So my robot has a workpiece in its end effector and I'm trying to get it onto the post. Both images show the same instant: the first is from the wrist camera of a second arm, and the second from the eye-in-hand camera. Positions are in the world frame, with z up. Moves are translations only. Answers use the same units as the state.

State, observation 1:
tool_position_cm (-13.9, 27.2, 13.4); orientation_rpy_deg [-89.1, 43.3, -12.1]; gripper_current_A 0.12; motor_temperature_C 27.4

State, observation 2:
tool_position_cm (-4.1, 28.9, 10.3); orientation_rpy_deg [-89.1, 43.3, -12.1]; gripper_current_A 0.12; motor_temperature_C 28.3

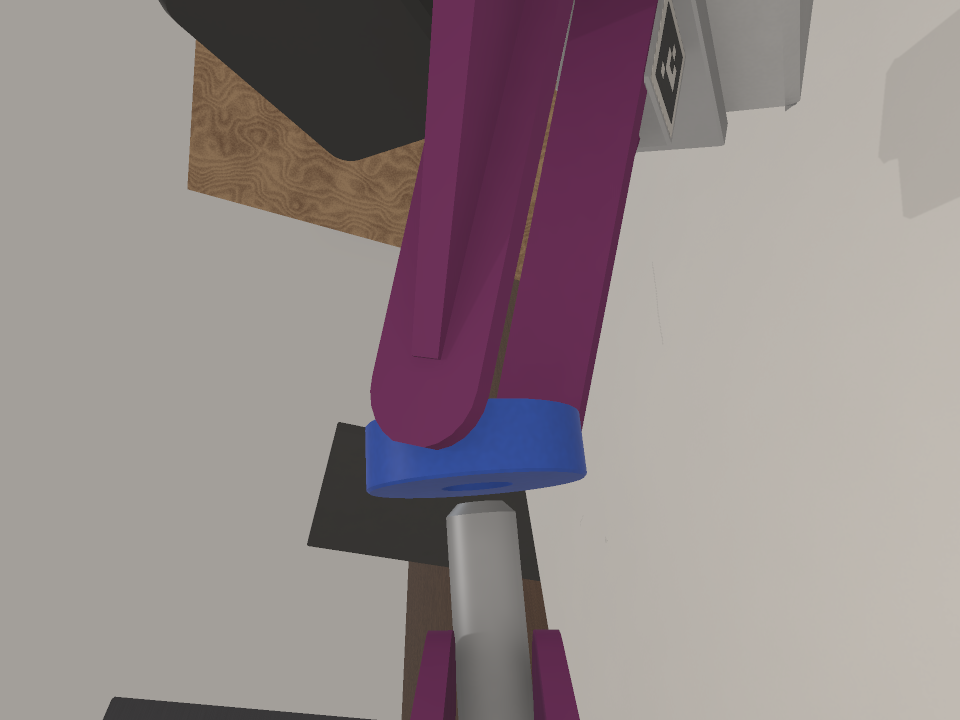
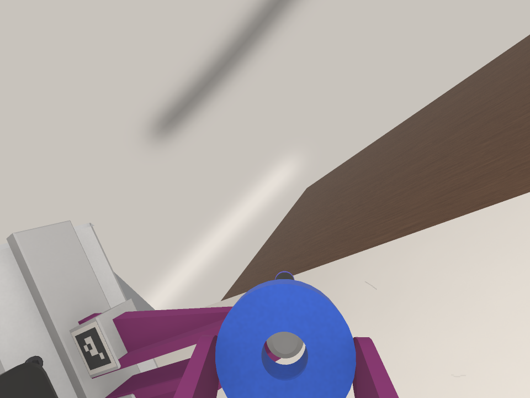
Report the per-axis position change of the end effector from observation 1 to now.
(9.8, 1.7, -3.1)
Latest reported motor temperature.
28.3 C
